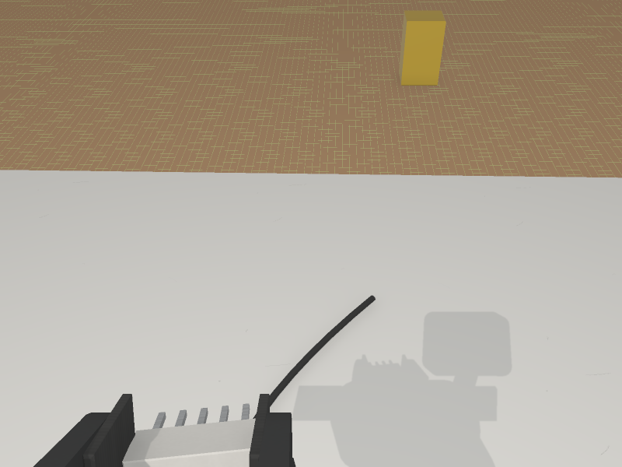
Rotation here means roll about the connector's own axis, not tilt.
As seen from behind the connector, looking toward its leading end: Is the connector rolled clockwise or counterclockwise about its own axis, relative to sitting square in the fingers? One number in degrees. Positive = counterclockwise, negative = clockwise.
4
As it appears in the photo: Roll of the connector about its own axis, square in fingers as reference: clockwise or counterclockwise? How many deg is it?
counterclockwise, 4°
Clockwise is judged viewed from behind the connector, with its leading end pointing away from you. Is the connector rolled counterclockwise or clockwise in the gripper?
counterclockwise
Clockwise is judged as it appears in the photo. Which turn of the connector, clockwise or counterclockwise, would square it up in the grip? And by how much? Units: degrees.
clockwise, 4°
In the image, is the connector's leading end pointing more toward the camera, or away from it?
away
